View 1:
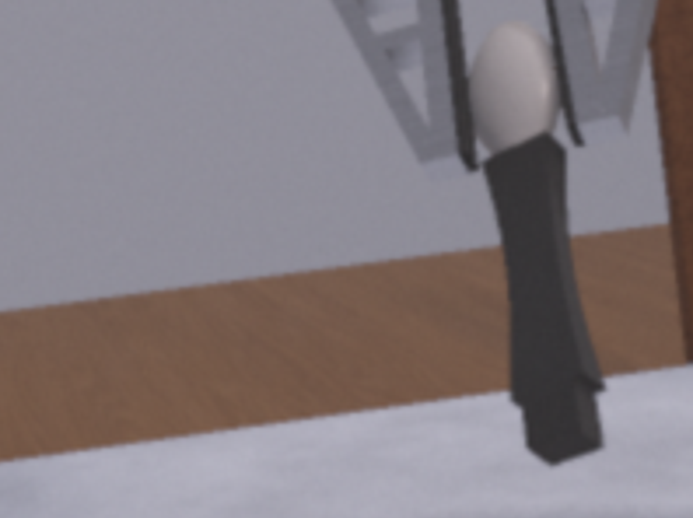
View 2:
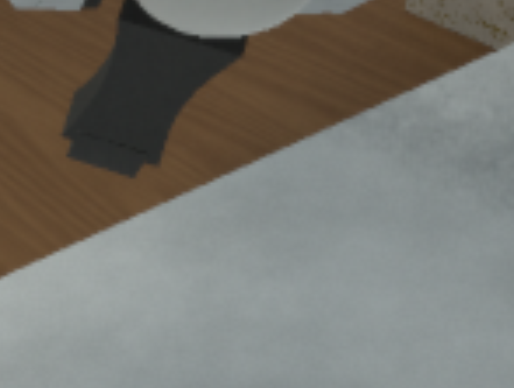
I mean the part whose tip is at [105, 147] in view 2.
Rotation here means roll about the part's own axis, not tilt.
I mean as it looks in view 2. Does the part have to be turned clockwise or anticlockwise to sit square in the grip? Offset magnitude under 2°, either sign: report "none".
Anticlockwise
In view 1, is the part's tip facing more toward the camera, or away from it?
Toward
